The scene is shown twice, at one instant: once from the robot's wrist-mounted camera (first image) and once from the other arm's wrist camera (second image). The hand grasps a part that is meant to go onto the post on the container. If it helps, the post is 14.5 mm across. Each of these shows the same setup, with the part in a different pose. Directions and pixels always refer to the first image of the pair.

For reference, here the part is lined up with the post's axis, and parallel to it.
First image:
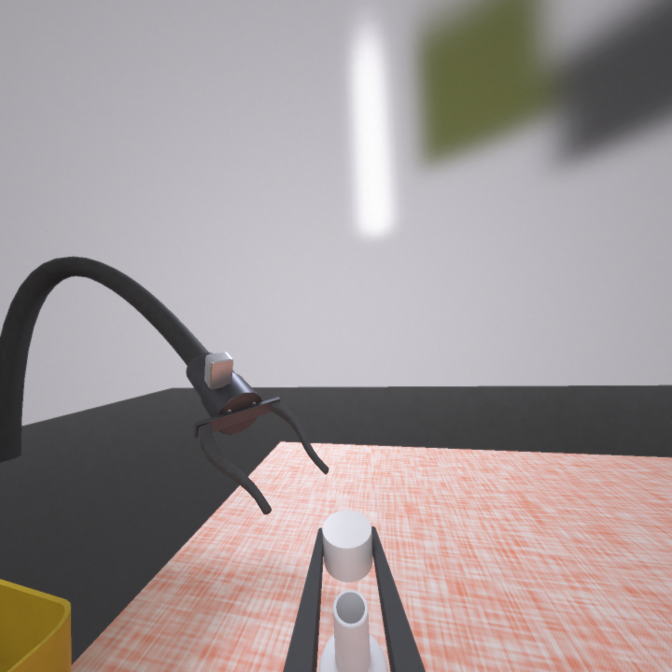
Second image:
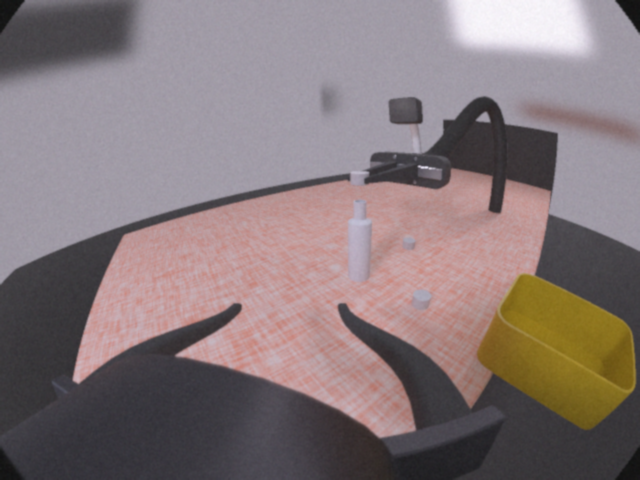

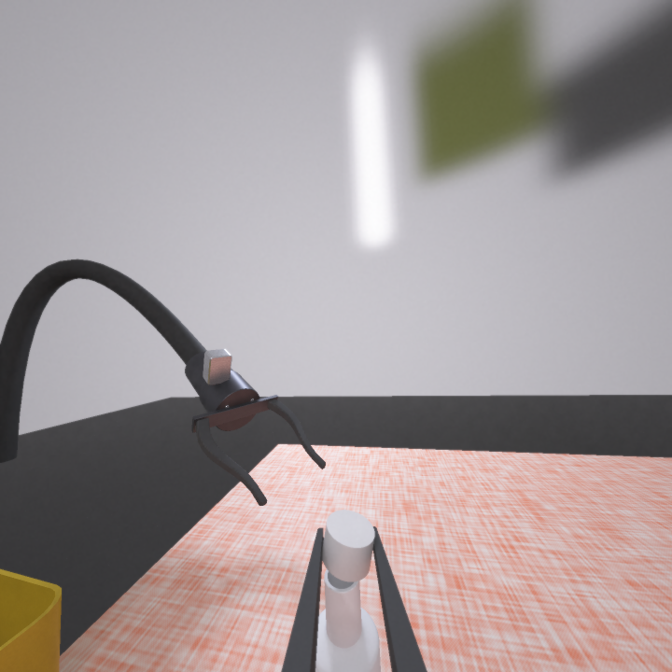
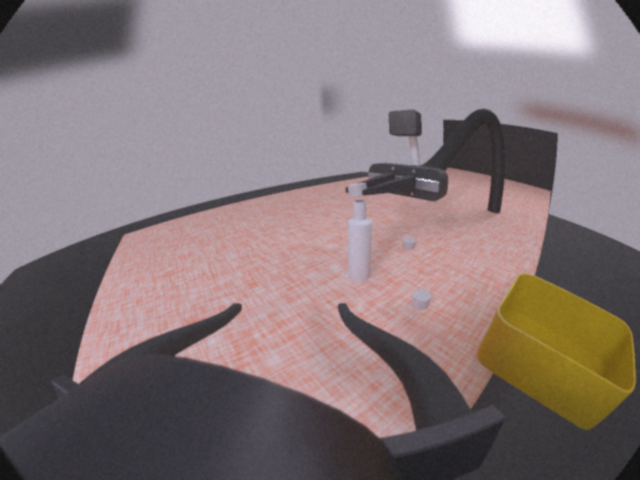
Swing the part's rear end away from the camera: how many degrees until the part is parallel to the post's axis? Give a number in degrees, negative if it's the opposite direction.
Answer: +1
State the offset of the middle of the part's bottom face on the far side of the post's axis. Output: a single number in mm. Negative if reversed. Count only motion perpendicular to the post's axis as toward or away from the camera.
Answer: 0.0
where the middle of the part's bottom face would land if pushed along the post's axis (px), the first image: (346,574)
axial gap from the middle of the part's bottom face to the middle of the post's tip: 6.4 mm
